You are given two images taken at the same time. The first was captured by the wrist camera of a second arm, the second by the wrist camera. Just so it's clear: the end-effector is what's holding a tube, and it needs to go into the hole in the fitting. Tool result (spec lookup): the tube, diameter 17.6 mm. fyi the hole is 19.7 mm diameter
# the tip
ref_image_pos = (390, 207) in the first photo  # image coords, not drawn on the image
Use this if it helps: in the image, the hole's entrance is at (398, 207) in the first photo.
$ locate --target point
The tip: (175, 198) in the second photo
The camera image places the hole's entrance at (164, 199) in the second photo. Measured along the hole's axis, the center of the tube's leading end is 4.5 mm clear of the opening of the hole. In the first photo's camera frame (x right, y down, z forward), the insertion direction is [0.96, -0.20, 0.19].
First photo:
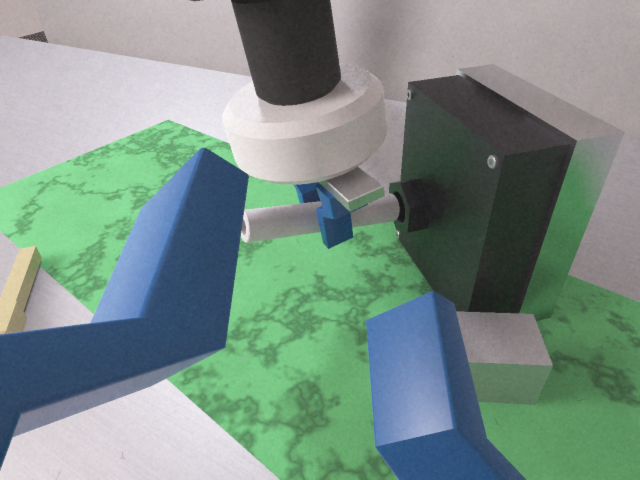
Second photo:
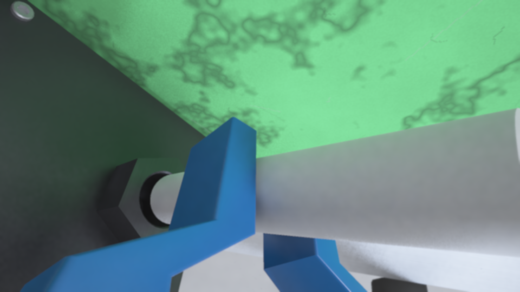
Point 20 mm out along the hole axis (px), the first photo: (367, 213)
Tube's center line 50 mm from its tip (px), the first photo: (319, 216)
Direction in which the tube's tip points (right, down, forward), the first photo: [0.89, -0.14, 0.44]
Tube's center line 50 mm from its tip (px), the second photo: (271, 193)
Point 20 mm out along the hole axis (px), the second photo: (204, 190)
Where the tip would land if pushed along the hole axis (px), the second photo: (166, 200)
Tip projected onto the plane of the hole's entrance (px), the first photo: (397, 206)

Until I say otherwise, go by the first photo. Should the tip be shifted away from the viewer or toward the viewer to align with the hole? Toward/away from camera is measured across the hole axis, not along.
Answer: Toward

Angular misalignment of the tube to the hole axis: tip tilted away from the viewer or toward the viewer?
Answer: Away

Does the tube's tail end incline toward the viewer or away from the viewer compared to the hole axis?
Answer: Toward

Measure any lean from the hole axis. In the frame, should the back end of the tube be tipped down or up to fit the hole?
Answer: down

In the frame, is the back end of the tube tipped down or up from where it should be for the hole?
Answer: up

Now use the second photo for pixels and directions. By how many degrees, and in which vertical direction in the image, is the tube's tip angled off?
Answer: 4° up
